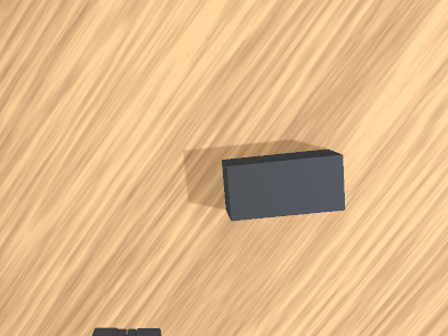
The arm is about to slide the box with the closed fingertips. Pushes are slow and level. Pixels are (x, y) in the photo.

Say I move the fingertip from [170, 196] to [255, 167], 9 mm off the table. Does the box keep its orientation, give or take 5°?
No.
